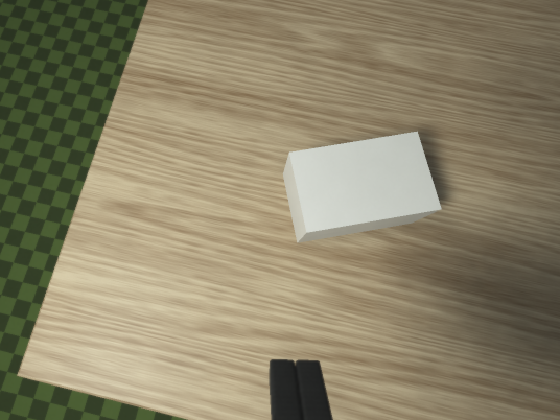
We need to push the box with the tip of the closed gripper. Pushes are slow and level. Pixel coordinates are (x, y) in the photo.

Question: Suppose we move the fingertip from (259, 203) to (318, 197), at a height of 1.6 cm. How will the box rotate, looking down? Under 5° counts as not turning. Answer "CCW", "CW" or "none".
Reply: none
